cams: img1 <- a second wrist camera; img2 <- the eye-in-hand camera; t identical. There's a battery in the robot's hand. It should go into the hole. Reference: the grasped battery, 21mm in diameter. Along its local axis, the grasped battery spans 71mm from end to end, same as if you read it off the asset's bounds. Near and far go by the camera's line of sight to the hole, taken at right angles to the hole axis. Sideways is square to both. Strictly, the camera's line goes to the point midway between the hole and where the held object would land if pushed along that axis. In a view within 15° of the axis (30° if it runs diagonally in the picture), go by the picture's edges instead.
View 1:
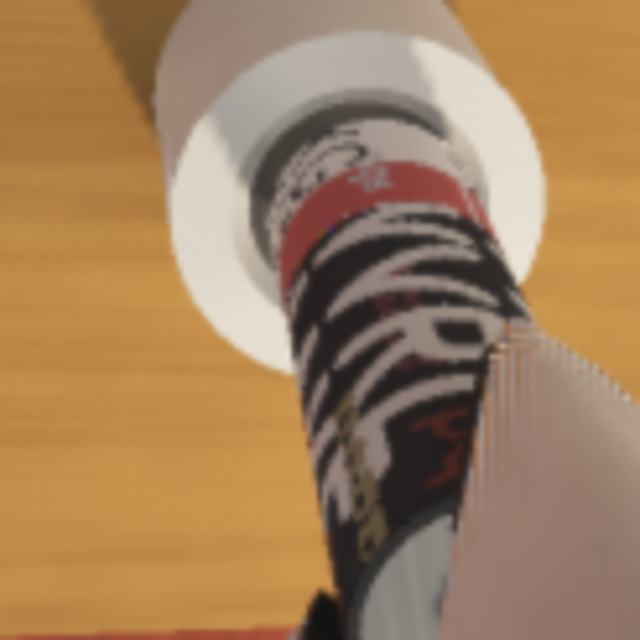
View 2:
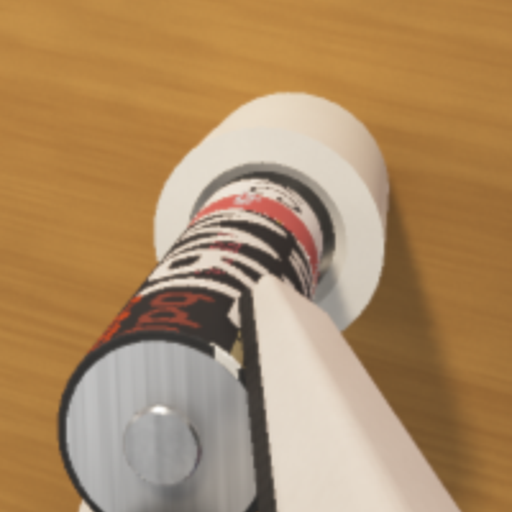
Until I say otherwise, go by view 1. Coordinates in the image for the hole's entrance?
(361, 212)
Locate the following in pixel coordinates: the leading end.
(374, 216)
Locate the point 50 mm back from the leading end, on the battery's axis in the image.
(452, 471)
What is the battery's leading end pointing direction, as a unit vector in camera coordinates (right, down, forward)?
[-0.21, -0.38, 0.90]
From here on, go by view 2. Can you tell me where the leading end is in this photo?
(257, 242)
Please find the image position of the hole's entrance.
(265, 240)
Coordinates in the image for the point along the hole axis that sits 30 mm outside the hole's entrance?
(233, 306)
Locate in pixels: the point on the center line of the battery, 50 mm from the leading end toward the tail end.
(202, 359)
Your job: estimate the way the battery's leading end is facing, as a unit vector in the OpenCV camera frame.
[0.23, -0.07, 0.97]
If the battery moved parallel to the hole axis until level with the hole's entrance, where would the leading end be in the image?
(259, 240)
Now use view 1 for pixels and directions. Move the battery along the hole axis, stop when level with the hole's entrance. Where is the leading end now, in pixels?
(372, 211)
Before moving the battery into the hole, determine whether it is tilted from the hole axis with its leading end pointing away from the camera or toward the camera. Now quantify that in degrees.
toward, 2°
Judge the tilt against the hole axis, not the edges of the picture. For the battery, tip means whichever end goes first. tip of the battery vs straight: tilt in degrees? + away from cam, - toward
-2°
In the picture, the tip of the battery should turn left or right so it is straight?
left
